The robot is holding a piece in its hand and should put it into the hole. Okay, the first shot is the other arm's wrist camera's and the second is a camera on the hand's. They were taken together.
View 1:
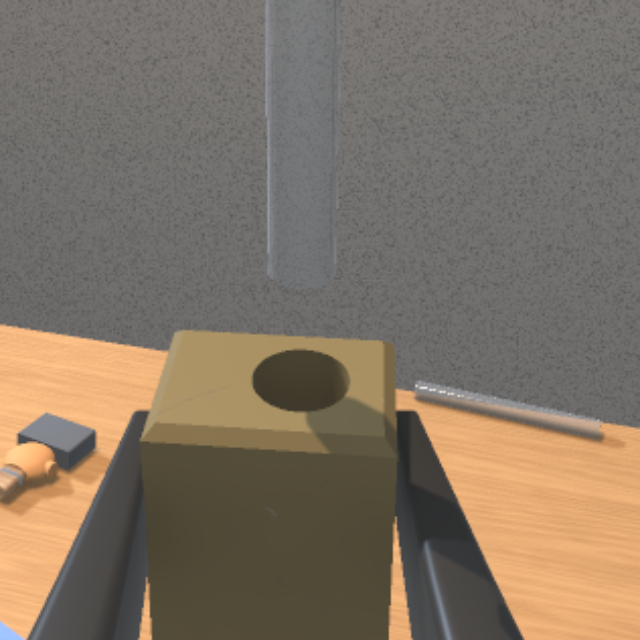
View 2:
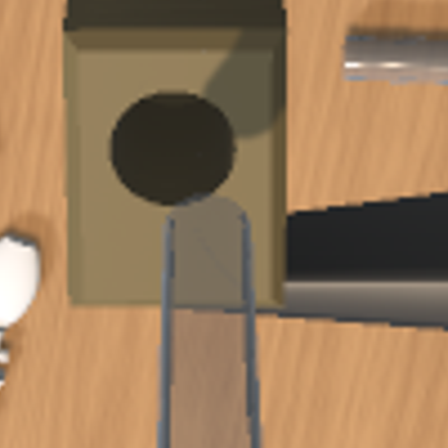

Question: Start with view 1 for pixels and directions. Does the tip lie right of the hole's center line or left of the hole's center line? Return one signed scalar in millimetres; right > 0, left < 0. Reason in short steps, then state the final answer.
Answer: Tip at (301, 270), hole at (301, 379)
Gap along the axis ≈ 22.2 mm
Pushed straight in, it lands at (300, 395)
Its miss has a component of 0.2 px left
Scale that way ≈ 6.4 px/mm
Offset = 0.2 / 6.4 = 0.0 mm
Answer: 0.0
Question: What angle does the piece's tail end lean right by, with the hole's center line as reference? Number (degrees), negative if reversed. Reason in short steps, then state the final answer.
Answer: Tip at (301, 270)
30 mm back along its center line: (302, 79)
If it were straight, that would be at (303, 80)
The difference has a component of 0.5 px left
At about 7.31 px/mm, that's 0.5 / 7.31 = 0.1 mm
Its tail end leans asin(0.1 / 30) = 0° that way
Answer: 0
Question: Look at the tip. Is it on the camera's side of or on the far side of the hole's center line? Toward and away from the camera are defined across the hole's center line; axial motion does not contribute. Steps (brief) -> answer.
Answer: View 1: tip at (301, 270), hole at (301, 379)
View 2: tip at (207, 233), hole at (173, 149)
Let g be the gap along the axis, d the offset away from view 1's camera, and s the offset to the right in view 1
s ≈ 0.0 mm
In view 1 it looks 15.2 mm out along the axis: 0.79 g + 0.61 d = 15.2
In view 2 it looks 4.0 mm across the axis (right is positive): -1.0 d - 0.08 s = 4.0
Solving: g = 22.3 mm, d = -4.0 mm
Answer: Camera's side
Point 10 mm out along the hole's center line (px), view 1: (301, 325)
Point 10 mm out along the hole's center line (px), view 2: (172, 186)
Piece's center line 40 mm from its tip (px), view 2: (209, 432)
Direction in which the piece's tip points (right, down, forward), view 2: [-0.02, -0.31, 0.95]
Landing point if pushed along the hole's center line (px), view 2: (205, 147)
